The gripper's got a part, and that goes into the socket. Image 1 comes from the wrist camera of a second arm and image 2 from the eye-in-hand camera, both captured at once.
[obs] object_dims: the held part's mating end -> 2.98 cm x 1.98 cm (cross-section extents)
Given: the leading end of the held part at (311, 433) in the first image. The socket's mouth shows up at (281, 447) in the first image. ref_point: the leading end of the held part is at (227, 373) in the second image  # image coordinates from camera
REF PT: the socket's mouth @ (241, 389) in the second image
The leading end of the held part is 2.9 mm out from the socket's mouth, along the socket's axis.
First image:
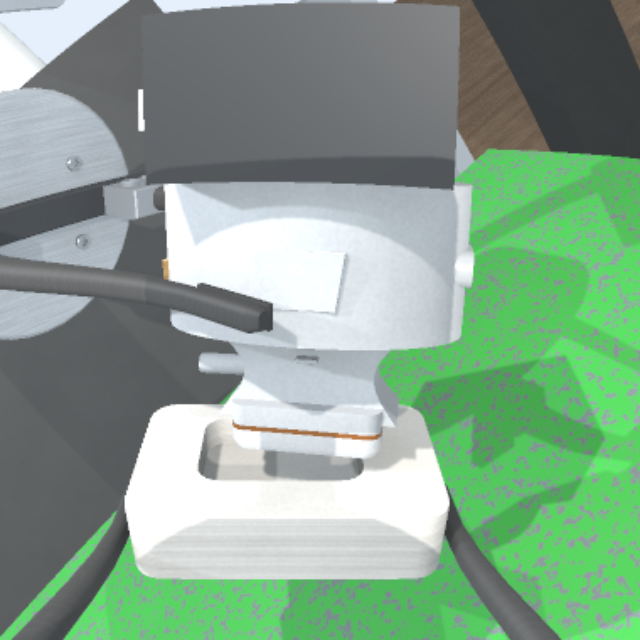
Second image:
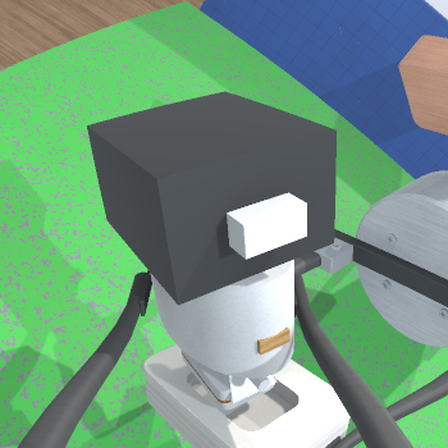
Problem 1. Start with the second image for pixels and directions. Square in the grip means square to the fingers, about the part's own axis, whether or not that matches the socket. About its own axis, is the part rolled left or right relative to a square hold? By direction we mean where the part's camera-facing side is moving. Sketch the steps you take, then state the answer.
Across its tip, its midline runs from (201, 384) to (251, 361)
Square in the fingers, that would run from (198, 374) to (256, 371)
So it's rolled about 29° right
So: right
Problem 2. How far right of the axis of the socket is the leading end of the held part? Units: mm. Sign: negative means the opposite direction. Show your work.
Tip at (227, 373), socket at (241, 389)
Gap along the axis ≈ 2.9 mm
Pushed straight in, it lands at (227, 379)
Its miss has a component of 14.9 px left
Scale that way ≈ 3.06 px/mm
Offset = 14.9 / 3.06 = 4.9 mm
So: -4.9
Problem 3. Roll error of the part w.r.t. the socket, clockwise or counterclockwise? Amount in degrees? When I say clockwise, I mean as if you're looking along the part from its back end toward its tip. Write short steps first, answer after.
Across its tip, its midline runs from (201, 384) to (251, 361)
Matched to the socket, that would run from (205, 388) to (248, 358)
So it's rolled about 11° clockwise
So: clockwise, 11°
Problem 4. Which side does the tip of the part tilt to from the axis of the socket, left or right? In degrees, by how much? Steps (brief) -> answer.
Tip at (227, 373)
50 mm back along its center line: (212, 240)
If it were straight, that would be at (230, 232)
The difference has a component of 17.2 px left
At about 3.71 px/mm, that's 17.2 / 3.71 = 4.6 mm
Its back end leans asin(4.6 / 50) = 5° that way, so its tip points right
So: right, 5°
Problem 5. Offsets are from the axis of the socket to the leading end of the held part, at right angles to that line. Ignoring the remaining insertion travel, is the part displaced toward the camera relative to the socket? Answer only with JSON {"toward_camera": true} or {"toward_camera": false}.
{"toward_camera": false}
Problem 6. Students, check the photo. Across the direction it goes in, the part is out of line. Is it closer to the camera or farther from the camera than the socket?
Farther
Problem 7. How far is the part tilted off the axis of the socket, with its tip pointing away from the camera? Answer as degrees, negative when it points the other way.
5
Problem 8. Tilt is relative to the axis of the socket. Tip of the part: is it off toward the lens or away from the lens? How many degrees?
Away from the lens, 5°
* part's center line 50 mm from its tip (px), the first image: (314, 192)
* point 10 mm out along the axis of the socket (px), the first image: (280, 406)
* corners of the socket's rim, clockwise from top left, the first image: (207, 418), (356, 418), (366, 480), (195, 480)
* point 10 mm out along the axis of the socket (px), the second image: (242, 365)
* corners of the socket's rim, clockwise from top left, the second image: (180, 377), (235, 349), (305, 399), (249, 436)
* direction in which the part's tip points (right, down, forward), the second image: [0.09, 0.81, 0.59]
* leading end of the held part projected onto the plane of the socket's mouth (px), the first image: (311, 445)
